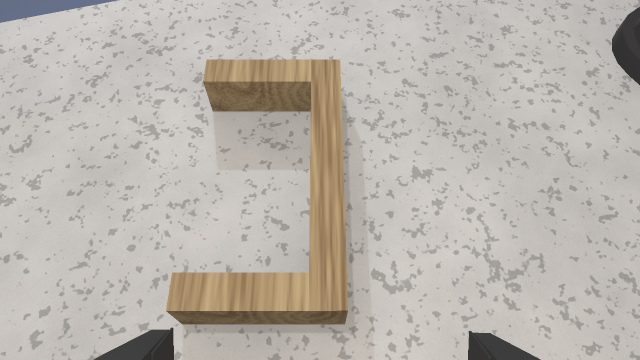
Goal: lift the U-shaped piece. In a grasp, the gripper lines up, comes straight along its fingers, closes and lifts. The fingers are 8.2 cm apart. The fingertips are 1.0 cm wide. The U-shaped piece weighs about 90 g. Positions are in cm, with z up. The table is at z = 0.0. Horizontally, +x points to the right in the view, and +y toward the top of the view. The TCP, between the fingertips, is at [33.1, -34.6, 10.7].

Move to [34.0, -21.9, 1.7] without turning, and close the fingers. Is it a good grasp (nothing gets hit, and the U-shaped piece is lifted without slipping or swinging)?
Yes
